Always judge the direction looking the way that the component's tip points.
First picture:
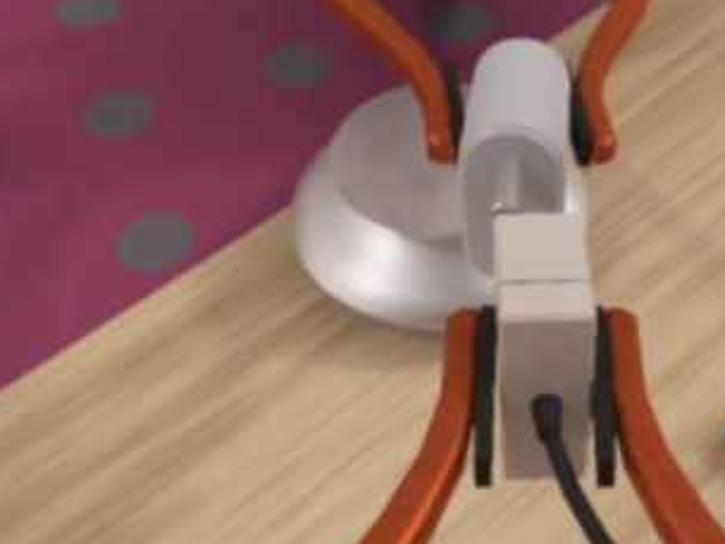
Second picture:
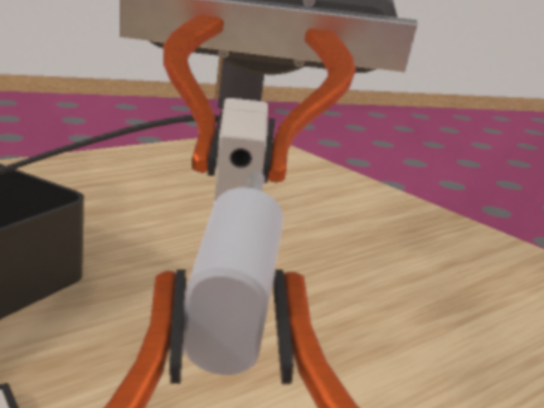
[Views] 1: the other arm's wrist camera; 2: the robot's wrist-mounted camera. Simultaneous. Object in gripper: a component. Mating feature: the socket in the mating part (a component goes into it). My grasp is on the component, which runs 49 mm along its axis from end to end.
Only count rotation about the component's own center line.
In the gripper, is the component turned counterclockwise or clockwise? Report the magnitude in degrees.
clockwise, 5.2°
